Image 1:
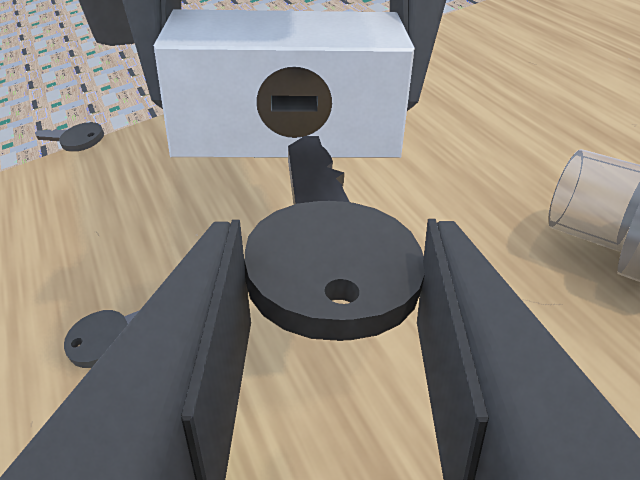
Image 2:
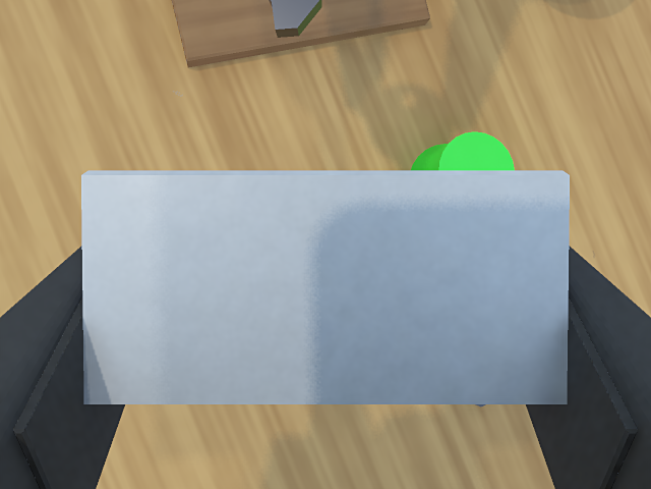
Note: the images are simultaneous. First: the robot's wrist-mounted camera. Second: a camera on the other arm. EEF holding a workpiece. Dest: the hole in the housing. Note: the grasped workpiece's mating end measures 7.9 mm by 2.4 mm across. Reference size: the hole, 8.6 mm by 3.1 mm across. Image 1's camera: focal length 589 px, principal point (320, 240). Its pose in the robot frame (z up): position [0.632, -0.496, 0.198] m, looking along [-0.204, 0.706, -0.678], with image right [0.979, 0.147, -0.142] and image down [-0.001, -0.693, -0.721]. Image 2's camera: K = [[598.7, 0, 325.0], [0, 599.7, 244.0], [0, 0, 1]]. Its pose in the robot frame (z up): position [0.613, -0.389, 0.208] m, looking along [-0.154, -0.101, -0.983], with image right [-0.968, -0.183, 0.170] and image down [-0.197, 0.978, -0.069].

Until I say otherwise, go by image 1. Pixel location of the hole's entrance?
(294, 103)
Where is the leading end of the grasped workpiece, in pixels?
(311, 142)
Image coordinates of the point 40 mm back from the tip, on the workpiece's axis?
(345, 327)
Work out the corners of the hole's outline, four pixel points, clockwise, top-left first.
(270, 95), (317, 95), (317, 111), (271, 111)
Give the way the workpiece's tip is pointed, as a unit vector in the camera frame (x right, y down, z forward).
[-0.11, -0.64, 0.76]
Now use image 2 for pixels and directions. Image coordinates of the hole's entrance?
(311, 179)
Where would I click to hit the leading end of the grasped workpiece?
(287, 32)
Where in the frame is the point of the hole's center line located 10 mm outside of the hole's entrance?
(311, 87)
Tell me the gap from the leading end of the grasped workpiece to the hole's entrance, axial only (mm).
15.8 mm
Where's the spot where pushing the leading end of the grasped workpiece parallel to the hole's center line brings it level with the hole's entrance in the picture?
(287, 178)
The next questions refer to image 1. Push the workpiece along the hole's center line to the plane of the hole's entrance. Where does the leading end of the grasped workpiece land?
(308, 102)
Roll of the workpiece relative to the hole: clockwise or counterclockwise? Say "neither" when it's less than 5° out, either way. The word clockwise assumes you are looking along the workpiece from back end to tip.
neither
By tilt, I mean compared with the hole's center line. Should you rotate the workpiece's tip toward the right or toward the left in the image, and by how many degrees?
Toward the right, 4°
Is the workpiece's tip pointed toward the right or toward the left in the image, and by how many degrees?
Toward the left, 4°
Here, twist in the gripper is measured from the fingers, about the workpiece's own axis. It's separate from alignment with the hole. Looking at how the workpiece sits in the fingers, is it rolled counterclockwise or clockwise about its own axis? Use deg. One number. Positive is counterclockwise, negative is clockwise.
-4
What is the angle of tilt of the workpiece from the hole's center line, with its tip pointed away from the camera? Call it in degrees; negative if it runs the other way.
-3
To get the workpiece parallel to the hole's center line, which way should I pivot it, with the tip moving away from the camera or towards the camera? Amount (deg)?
Away, 3°
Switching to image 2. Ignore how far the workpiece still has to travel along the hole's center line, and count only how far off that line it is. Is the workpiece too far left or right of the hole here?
left
